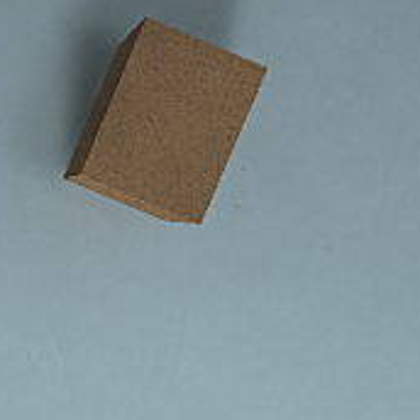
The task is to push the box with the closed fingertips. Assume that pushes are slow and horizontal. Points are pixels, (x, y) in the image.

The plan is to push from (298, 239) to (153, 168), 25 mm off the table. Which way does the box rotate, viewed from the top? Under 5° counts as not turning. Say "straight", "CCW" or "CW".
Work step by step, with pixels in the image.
In the image, it goes mostly left.
The center of mass is at (156, 128).
The push's line passes below the center of mass.
Pushing left, below the center of mass, turns it clockwise.
Answer: CW
